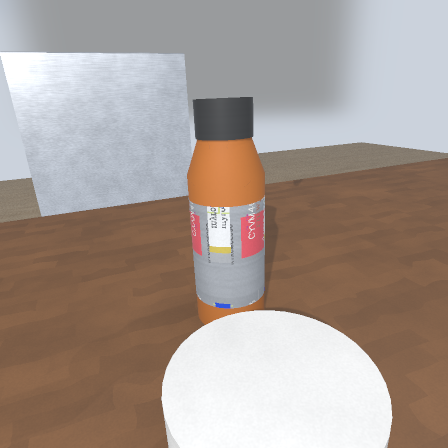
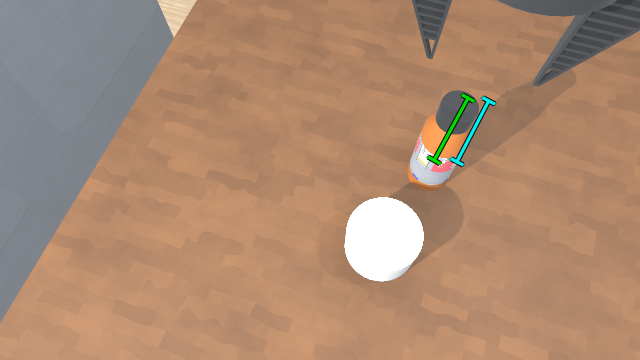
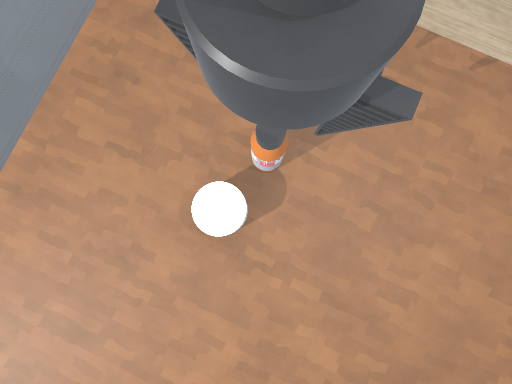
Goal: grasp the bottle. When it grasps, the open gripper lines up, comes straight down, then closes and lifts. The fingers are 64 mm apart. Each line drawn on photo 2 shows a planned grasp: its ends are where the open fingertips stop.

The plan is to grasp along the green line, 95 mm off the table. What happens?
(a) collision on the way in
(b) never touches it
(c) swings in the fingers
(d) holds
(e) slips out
d
